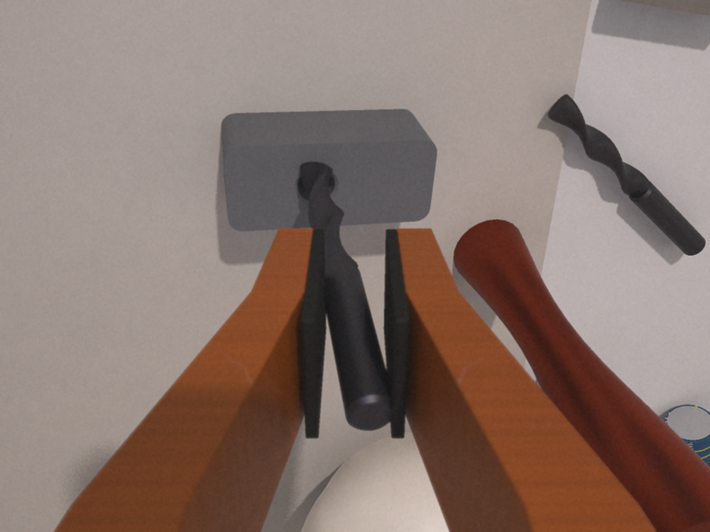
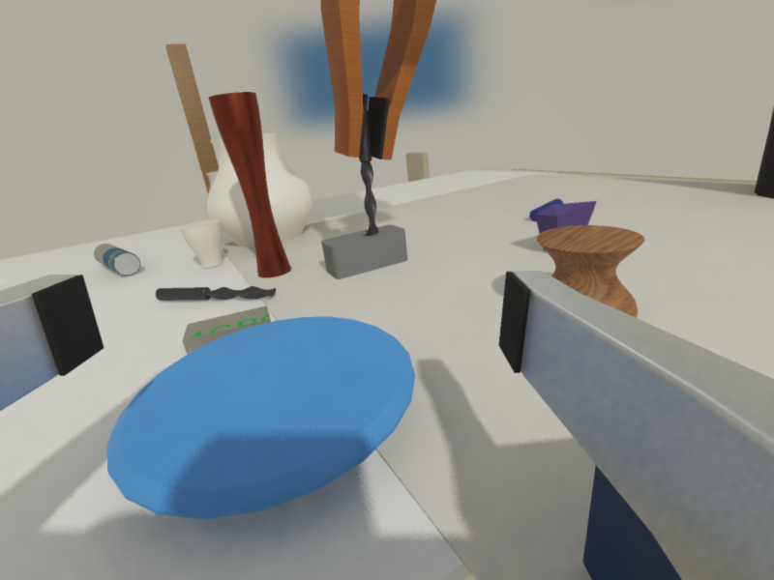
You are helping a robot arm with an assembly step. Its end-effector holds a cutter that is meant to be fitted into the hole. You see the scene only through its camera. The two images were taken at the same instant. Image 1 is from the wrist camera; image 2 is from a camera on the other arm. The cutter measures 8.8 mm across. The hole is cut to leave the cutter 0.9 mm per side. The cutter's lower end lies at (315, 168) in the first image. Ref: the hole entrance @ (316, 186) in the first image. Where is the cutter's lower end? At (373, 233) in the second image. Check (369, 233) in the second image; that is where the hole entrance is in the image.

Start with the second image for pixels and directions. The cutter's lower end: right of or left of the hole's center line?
Right

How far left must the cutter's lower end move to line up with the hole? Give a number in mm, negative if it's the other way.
3.0

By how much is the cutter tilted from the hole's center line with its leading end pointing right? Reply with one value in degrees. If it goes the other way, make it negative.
-1

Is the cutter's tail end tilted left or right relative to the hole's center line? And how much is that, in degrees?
Right, 1°

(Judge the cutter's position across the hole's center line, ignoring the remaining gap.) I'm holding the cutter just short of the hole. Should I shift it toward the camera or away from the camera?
I should shift it away from the camera.

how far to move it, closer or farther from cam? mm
farther, 5.5 mm

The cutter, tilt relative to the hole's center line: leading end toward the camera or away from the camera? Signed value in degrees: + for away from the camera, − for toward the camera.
-3

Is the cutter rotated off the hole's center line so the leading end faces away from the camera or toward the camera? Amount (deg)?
Toward, 3°
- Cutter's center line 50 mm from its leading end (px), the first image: (340, 277)
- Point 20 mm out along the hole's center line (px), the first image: (328, 222)
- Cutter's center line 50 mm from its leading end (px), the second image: (365, 160)
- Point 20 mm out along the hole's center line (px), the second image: (365, 206)
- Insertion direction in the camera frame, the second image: [0.11, 0.91, 0.39]
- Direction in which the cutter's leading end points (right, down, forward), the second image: [0.09, 0.94, 0.34]
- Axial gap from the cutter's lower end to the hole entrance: 1.2 mm
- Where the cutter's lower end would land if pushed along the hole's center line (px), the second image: (373, 235)
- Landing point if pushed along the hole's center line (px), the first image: (315, 166)
